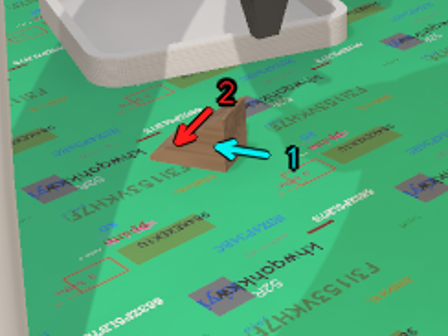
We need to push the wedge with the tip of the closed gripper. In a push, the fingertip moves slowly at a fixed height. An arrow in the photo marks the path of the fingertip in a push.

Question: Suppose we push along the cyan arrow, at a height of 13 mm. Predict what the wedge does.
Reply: It slides, and turns clockwise by about 30° (seen from above).
